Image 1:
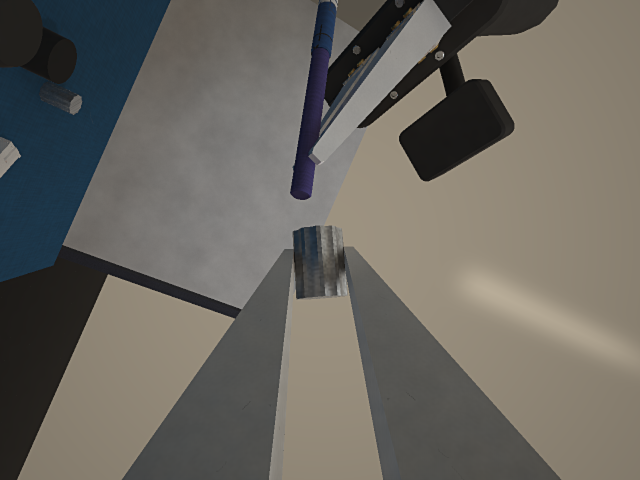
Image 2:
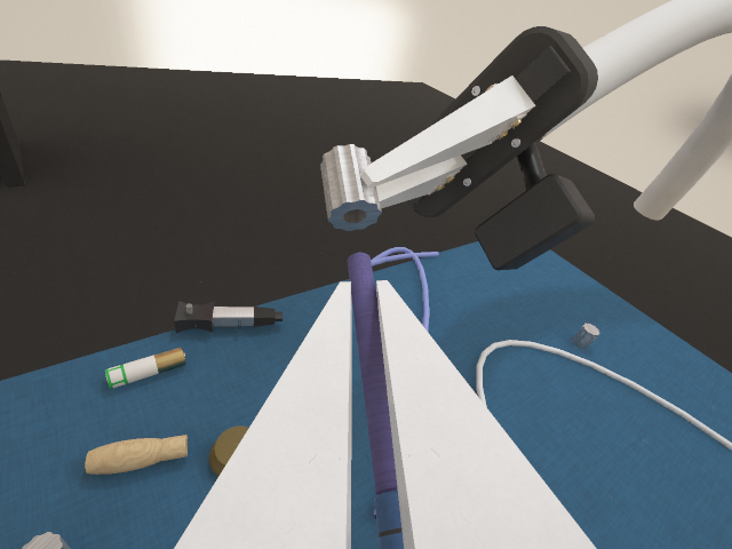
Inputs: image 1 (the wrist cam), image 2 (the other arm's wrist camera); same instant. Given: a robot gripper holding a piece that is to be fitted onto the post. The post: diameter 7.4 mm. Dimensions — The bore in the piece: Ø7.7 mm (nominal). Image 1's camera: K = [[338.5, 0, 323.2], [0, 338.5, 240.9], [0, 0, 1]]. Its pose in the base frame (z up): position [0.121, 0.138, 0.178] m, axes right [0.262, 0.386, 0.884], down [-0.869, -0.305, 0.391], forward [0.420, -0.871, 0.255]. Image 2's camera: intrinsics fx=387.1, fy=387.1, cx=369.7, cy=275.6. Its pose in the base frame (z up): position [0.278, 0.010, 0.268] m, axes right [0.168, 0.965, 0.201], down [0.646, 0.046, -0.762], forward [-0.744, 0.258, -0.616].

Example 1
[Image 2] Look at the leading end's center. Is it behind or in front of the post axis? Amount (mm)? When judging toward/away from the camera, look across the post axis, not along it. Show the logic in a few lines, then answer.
Image 2: leading end at (354, 216), post at (358, 259)
Image 1: leading end at (317, 231), post at (300, 195)
Let g be the gap along the axis, d the offset away from image 2's camera, and s the offset to the right in image 2
s ≈ 0.9 mm
In image 2 it looks 13.7 mm out along the axis: 0.75 g - 0.66 d = 13.7
In image 1 it looks 7.4 mm across the axis (right is positive): -0.84 d + 0.54 s = 7.4
Solving: g = 11.0 mm, d = -8.2 mm
So: In front, 8.2 mm
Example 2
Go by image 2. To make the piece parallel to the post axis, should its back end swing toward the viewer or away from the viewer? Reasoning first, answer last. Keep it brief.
Leading end at (354, 216)
20 mm back along its center line: (346, 168)
If it were straight, that would be at (348, 178)
The difference has a component of 11.6 px toward the viewer
At about 2.39 px/mm, that's 11.6 / 2.39 = 4.9 mm
Its back end leans asin(4.9 / 20) = 14° that way, so its leading end points away from the viewer
So: Away
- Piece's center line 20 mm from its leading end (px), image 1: (321, 290)
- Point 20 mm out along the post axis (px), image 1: (292, 249)
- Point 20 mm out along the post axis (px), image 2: (352, 216)
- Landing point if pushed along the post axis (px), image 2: (358, 240)
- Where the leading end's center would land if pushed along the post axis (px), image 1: (320, 203)
